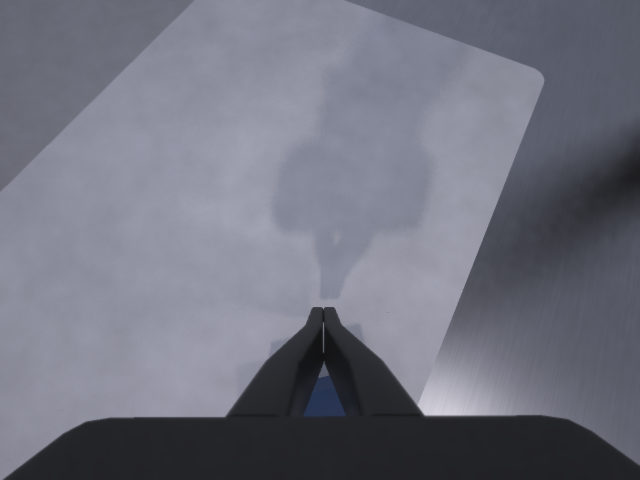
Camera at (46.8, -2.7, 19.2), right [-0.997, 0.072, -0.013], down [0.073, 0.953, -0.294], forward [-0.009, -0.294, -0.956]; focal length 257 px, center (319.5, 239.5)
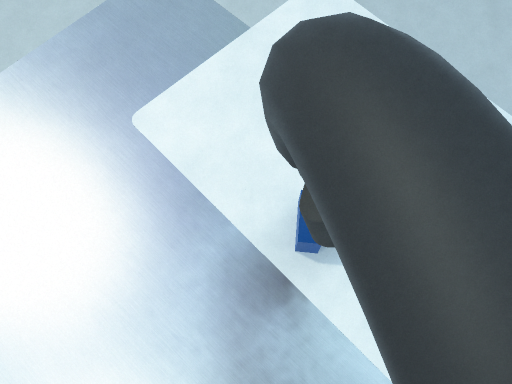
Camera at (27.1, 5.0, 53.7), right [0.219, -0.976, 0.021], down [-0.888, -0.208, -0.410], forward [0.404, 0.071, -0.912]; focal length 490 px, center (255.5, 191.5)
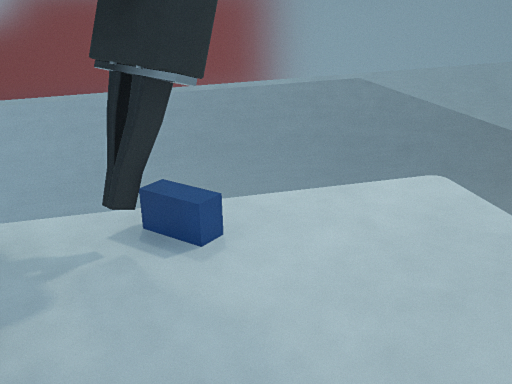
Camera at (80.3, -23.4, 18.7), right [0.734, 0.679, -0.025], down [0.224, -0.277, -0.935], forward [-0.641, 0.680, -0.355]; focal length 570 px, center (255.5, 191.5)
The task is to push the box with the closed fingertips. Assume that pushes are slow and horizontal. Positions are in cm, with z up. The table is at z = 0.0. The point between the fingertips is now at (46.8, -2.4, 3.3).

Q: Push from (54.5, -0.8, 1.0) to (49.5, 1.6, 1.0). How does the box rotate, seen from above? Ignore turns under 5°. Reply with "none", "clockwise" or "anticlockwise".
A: anticlockwise
